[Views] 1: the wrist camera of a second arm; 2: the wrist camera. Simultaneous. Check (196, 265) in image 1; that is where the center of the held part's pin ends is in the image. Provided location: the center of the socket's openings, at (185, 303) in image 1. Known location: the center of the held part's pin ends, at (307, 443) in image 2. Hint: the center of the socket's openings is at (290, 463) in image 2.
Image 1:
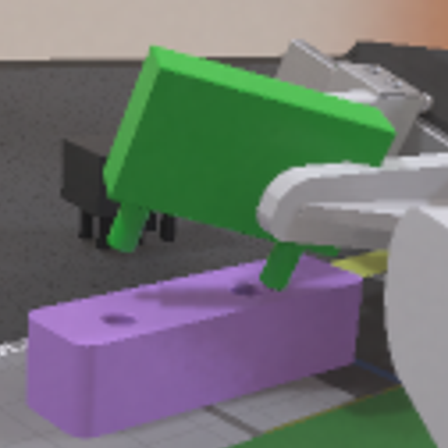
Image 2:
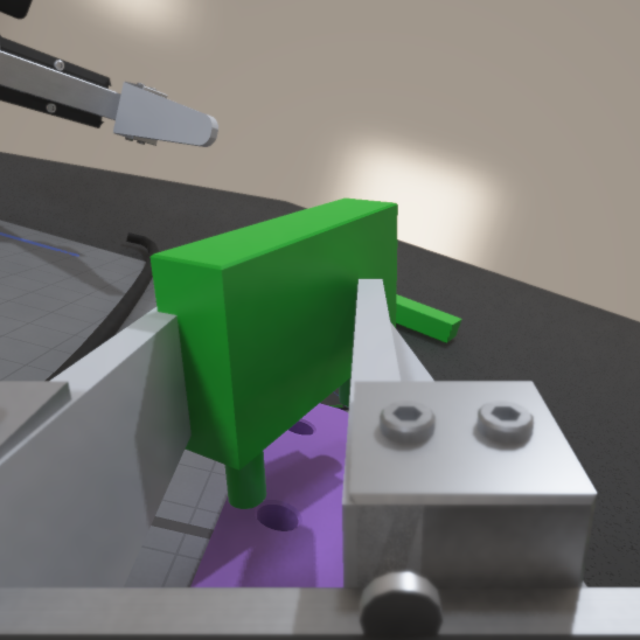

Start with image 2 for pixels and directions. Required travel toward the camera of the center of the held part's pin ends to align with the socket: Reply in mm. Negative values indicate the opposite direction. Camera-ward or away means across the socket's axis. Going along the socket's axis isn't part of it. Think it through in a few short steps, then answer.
Image 2: bottom at (307, 443), socket at (290, 463)
Image 1: bottom at (196, 265), socket at (185, 303)
Let g be the gap along the axis, d the offset away from image 2's camera, and s the offset to the right in image 2
s ≈ 2.3 mm
In image 2 it looks 4.8 mm out along the axis: 0.88 g + 0.48 d = 4.8
In image 1 it looks 2.2 mm across the axis (right is positive): -0.78 d - 0.62 s = 2.2
Solving: g = 8.0 mm, d = -4.6 mm
Answer: -4.6
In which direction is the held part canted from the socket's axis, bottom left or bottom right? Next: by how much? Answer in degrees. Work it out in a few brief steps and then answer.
Bottom at (307, 443)
30 mm back along its center line: (302, 310)
If it were straight, that would be at (349, 310)
The difference has a component of 44.2 px left
At about 5.1 px/mm, that's 44.2 / 5.1 = 8.7 mm
Its tail end leans asin(8.7 / 30) = 17° that way, so its bottom points right
Answer: right, 17°
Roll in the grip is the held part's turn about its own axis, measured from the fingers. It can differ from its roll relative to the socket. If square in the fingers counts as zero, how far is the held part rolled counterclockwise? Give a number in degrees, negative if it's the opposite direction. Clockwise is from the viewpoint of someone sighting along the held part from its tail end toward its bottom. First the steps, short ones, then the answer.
Across its bottom, its midline runs from (294, 439) to (321, 447)
Square in the fingers, that would run from (292, 443) to (323, 443)
So it's rolled about 28° clockwise
Answer: -28
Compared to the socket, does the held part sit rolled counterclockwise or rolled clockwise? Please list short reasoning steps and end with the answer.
Across its bottom, its midline runs from (294, 439) to (321, 447)
Matched to the socket, that would run from (292, 443) to (323, 443)
So it's rolled about 28° clockwise
Answer: clockwise
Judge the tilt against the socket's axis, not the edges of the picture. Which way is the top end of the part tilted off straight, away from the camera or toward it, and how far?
Toward the camera, 9 degrees
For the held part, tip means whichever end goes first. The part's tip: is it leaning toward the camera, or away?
away
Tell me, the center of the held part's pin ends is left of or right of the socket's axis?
right
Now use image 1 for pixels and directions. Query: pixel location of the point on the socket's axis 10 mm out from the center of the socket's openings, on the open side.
(187, 263)
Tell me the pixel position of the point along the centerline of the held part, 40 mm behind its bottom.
(261, 115)
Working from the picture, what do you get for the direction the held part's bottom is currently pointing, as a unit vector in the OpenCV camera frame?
[-0.29, 0.84, 0.45]
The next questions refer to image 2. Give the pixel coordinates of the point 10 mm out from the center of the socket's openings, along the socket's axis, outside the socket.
(302, 422)
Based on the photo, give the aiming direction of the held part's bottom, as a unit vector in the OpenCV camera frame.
[0.00, 0.95, 0.33]
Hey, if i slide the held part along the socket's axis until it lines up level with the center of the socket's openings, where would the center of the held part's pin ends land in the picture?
(297, 477)
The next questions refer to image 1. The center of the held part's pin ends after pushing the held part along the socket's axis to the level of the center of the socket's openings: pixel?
(194, 297)
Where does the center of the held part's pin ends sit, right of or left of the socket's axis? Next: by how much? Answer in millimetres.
right, 2.2 mm
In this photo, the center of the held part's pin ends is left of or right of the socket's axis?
right
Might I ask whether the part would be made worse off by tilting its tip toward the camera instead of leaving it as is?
No
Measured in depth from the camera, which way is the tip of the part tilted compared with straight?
Away from the camera
